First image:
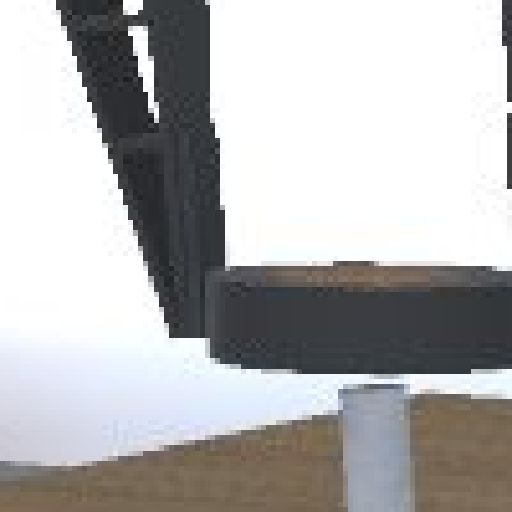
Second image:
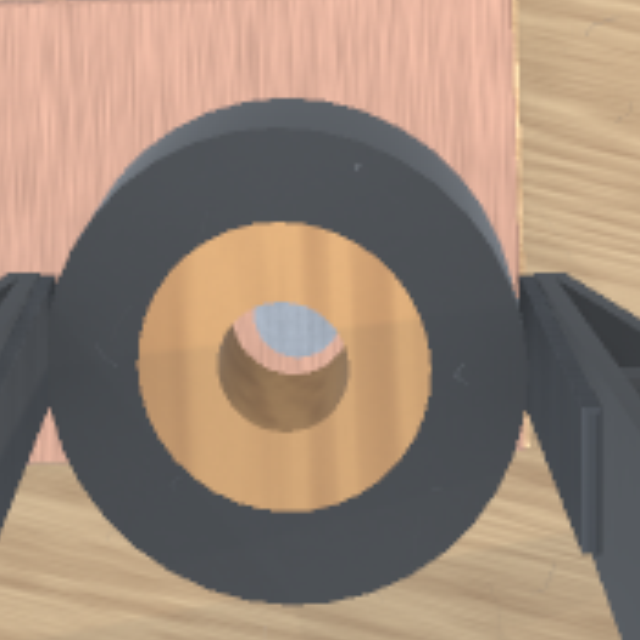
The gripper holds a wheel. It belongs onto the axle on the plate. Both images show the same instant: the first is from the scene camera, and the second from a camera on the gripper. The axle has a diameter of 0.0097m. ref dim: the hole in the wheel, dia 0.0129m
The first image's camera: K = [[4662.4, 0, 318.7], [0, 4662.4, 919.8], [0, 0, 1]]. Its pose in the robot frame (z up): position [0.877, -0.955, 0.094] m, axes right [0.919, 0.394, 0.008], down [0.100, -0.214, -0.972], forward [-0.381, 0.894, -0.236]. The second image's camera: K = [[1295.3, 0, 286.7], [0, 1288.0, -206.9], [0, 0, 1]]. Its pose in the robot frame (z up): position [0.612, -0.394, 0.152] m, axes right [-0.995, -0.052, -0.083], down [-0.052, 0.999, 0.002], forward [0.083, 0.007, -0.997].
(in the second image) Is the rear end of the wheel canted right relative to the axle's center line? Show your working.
Leading end at (291, 314)
10 mm back along its center line: (284, 357)
If it were straight, that would be at (292, 355)
The difference has a component of 7.6 px left
At about 10.12 px/mm, that's 7.6 / 10.12 = 0.8 mm
Its rear end leans asin(0.8 / 10) = 5° that way, so its leading end points right
Answer: no
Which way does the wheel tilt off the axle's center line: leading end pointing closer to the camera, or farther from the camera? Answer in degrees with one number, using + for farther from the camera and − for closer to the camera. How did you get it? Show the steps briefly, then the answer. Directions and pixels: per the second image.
Leading end at (291, 314)
10 mm back along its center line: (284, 357)
If it were straight, that would be at (292, 355)
The difference has a component of 2.2 px farther from the camera
At about 10.06 px/mm, that's 2.2 / 10.06 = 0.2 mm
Its rear end leans asin(0.2 / 10) = 1° that way, so its leading end points closer to the camera
Answer: -1
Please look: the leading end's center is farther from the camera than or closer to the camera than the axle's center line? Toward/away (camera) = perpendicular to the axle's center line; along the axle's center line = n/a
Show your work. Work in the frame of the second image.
The second image: leading end at (291, 314), axle at (298, 313)
The first image: leading end at (371, 359), axle at (372, 387)
Let g be the gap along the axis, d the offset away from the second image's camera, and s the offset to the right in the second image
s ≈ -0.7 mm
In the second image it looks 0.1 mm out along the axis: 0.37 g + 0.93 d + 0.01 s = 0.1
In the first image it looks 4.0 mm out along the axis: 1.0 g + 0.09 d + 0.03 s = 4.0
Solving: g = 4.2 mm, d = -1.5 mm
Answer: closer
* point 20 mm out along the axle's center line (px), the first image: (362, 247)
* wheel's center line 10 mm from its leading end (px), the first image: (372, 289)
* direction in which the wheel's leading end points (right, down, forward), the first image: [-0.01, 0.98, 0.21]
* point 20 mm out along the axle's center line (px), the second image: (299, 398)
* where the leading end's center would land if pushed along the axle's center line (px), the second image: (291, 299)
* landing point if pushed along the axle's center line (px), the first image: (373, 388)
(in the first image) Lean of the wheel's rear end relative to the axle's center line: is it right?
yes
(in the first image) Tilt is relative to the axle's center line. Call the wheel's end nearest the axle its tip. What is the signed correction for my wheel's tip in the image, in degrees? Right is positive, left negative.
4°
